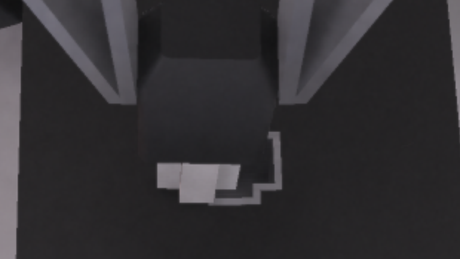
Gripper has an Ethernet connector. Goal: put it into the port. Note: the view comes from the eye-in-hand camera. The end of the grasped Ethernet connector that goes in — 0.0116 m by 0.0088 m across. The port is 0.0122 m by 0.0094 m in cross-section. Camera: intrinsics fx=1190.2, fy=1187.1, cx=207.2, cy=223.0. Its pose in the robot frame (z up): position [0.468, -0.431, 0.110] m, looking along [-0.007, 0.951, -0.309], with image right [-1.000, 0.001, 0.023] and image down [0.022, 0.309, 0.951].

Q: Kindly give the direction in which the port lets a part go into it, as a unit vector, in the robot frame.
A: [0.00, 1.00, 0.00]

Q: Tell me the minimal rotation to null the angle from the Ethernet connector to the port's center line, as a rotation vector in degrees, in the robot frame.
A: [-2, 0, 3]

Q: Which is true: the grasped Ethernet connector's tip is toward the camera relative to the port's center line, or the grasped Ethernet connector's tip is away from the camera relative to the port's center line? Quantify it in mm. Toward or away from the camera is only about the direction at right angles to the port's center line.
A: toward, 1.4 mm

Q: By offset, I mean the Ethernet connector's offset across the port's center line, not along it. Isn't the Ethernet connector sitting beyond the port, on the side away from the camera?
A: No

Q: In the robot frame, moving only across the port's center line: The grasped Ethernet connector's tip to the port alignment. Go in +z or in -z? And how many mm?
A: -z, 1.2 mm

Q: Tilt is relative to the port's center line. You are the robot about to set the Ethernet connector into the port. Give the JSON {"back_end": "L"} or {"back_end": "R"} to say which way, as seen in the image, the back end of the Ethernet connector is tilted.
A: {"back_end": "R"}

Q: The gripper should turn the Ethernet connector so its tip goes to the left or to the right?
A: So the tip goes to the right.

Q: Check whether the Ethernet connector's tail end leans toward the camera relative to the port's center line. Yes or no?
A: no

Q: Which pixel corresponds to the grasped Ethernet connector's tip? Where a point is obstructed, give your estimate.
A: (196, 168)

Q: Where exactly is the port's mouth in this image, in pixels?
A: (233, 161)

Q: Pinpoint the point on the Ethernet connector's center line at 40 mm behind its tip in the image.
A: (209, 39)

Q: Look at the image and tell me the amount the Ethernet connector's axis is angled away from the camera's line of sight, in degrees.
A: 22°

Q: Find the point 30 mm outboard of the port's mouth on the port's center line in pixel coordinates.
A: (237, 75)

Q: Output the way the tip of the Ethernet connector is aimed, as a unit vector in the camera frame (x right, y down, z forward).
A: [-0.05, 0.34, 0.94]

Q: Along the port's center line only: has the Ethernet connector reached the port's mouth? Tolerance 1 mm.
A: yes

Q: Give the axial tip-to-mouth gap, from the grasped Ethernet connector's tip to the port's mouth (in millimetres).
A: 0.5 mm

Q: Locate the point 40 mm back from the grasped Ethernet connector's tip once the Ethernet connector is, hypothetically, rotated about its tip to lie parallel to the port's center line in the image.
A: (193, 47)

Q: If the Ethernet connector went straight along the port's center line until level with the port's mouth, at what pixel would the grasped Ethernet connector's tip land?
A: (196, 169)
